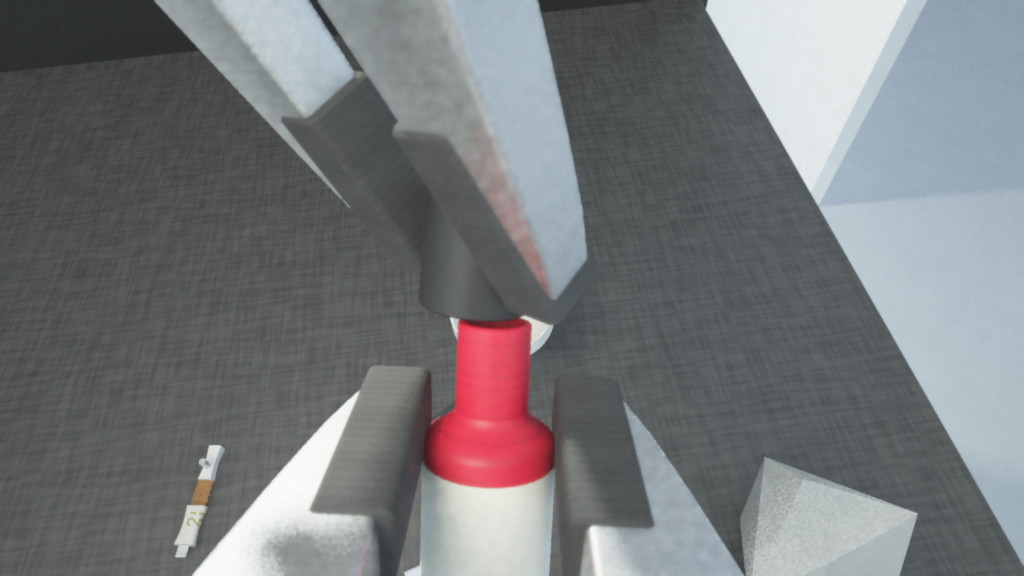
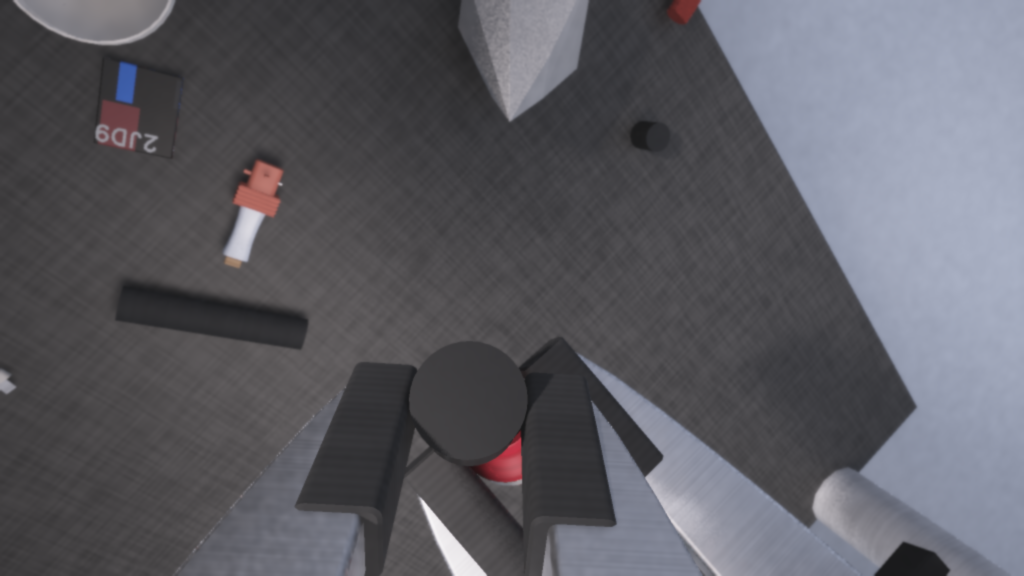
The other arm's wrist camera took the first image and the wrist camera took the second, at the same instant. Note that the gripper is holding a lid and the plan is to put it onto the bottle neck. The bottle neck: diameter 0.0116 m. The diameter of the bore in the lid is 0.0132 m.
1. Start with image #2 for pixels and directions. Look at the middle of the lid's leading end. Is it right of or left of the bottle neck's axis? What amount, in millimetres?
5 mm left
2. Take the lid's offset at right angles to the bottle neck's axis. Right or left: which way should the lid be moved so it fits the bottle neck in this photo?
right
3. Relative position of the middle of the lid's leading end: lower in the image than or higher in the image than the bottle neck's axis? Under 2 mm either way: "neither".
neither
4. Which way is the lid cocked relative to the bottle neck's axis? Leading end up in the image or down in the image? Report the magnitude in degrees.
0.5° up
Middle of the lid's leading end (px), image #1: [473, 305]
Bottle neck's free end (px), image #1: [495, 321]
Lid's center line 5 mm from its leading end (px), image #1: [476, 275]
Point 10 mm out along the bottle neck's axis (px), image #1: [497, 258]
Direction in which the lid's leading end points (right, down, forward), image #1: [-0.11, 0.97, 0.23]
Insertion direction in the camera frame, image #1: [-0.04, 0.99, 0.16]
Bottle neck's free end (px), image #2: [498, 416]
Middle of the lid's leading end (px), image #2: [470, 414]
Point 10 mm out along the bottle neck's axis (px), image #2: [494, 407]
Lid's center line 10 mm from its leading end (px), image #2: [469, 406]
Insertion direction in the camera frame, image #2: [0.04, 0.34, 0.94]
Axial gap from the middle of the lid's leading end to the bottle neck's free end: 2 mm
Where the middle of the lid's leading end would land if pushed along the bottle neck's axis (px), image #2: [471, 415]
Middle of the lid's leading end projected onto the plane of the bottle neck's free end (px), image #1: [473, 316]
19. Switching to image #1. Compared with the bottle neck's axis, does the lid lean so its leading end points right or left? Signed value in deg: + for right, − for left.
-3.7
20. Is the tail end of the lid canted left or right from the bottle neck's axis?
Right
